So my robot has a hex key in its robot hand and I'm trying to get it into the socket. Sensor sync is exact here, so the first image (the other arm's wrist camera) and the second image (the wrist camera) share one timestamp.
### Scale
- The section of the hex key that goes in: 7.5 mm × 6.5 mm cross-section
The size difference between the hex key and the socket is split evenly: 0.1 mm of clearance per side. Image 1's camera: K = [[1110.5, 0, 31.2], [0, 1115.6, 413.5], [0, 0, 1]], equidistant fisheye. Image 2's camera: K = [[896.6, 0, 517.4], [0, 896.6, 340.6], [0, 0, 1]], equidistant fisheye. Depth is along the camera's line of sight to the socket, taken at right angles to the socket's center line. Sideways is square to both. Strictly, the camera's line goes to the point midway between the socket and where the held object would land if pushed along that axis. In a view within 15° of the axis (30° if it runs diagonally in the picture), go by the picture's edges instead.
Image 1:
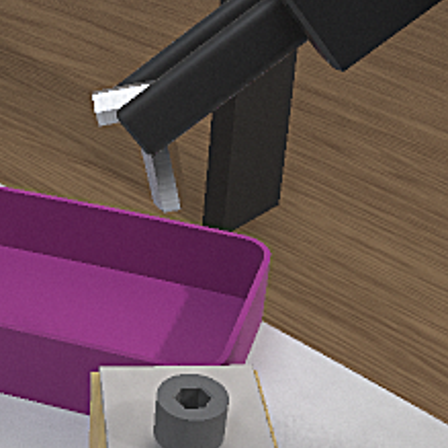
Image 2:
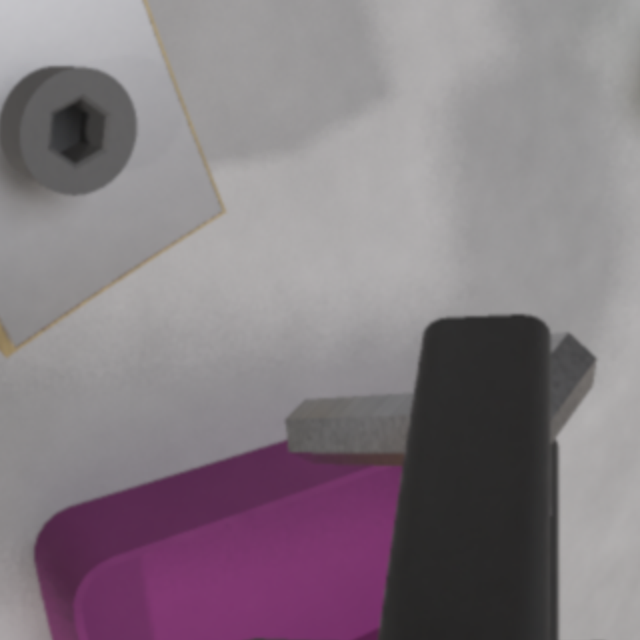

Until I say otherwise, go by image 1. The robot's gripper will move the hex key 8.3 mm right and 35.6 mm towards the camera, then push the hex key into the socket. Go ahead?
No. Swing the hex key's tail end 10.6° right and 18.3° away from the camera, pivoting on its leading end. Then make that move, and guide it straight in.

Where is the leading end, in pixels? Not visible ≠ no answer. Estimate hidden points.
(170, 201)

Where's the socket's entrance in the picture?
(192, 396)

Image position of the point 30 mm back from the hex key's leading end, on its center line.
(148, 100)

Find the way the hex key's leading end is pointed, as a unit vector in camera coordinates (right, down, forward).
[0.24, 0.53, 0.81]

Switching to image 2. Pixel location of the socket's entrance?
(79, 131)

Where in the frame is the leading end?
(306, 431)

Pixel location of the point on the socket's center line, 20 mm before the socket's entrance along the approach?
(147, 149)

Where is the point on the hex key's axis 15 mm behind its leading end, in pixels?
(396, 430)

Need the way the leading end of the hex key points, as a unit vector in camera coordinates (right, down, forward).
[-0.78, 0.08, 0.62]

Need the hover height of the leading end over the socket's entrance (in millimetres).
25.0 mm

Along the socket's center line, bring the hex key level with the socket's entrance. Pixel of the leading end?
(203, 366)

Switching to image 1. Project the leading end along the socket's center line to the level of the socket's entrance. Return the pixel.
(164, 296)
